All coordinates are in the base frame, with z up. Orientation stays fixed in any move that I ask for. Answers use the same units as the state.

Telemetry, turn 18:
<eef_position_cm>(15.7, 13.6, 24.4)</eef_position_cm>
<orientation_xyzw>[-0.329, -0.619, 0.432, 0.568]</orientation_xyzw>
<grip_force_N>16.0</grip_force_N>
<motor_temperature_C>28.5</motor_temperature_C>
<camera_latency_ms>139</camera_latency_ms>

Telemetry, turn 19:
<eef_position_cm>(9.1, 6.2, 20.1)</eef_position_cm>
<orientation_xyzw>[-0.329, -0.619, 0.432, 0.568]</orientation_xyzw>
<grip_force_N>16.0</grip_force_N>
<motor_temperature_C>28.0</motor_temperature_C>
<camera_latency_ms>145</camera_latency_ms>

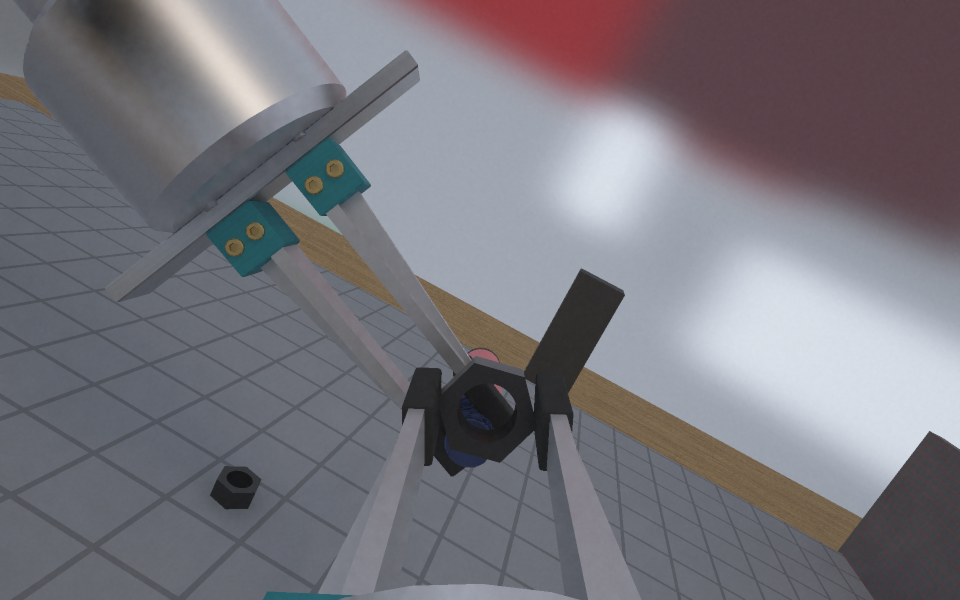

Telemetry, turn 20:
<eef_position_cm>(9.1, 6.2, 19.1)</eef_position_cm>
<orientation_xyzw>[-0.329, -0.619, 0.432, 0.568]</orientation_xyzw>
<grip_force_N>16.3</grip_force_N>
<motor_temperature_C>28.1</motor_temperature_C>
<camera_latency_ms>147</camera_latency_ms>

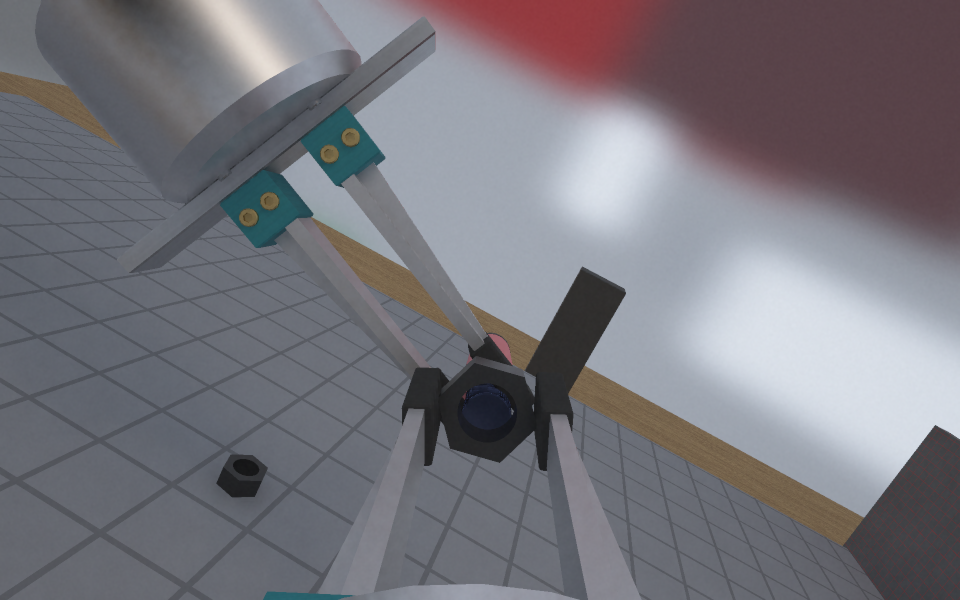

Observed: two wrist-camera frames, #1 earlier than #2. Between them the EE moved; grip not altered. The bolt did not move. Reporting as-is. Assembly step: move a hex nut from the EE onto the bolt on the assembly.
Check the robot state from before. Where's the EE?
(9.1, 6.2, 19.1)
